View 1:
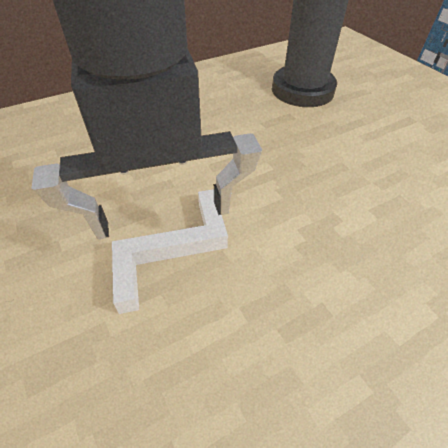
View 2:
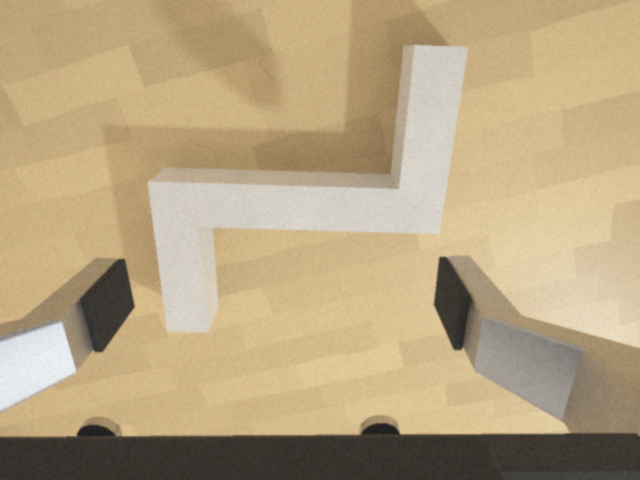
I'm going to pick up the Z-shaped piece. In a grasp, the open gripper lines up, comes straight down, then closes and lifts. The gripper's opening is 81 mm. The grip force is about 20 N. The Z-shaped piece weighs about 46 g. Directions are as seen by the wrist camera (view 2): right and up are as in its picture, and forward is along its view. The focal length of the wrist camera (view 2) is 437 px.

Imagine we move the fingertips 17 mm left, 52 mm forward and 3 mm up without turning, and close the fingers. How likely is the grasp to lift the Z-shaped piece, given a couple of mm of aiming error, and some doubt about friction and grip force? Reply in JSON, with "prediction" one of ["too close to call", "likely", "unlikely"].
{"prediction": "likely"}
